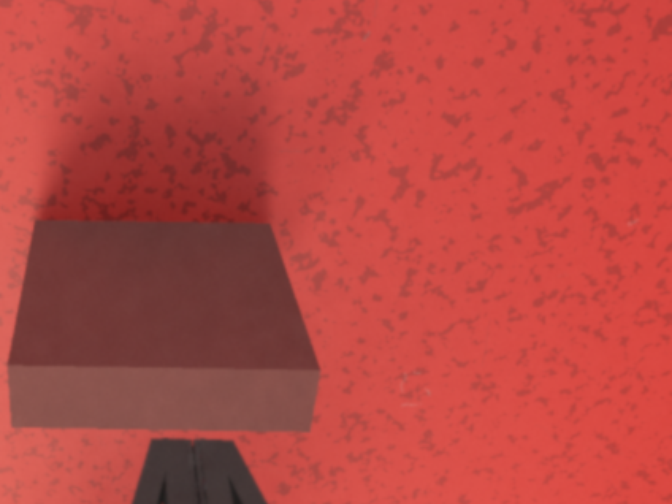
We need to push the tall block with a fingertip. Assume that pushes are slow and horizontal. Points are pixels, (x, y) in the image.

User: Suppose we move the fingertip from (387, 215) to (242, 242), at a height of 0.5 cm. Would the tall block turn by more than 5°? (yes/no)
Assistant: no
